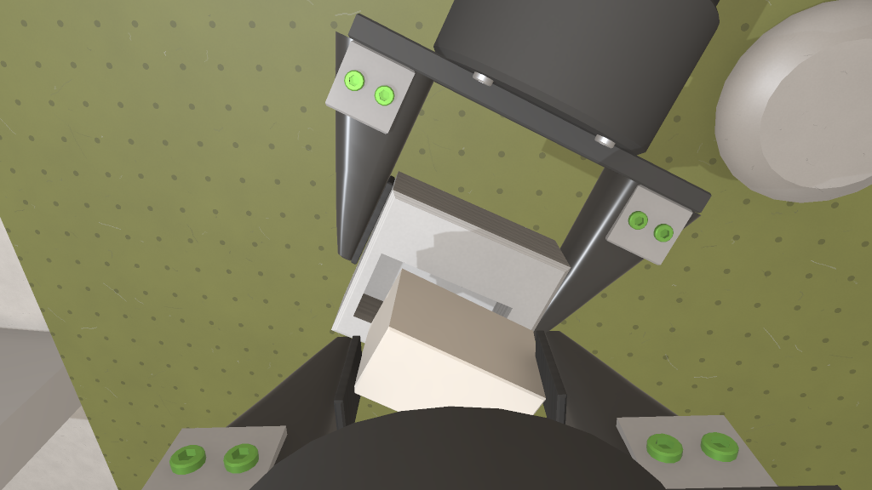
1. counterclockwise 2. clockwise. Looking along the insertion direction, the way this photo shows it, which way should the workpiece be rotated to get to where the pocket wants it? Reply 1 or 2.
1

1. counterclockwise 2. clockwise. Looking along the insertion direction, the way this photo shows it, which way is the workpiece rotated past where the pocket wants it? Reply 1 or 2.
2

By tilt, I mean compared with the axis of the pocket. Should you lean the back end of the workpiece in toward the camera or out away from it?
toward

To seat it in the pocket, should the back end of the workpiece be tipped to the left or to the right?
right

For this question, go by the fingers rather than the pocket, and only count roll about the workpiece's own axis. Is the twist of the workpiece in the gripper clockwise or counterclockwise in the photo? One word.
clockwise

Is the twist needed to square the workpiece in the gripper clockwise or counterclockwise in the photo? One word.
counterclockwise

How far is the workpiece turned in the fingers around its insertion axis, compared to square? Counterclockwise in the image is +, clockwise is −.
-29°

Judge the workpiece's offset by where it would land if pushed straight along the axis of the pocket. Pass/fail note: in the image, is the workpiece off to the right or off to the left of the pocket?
Off to the right
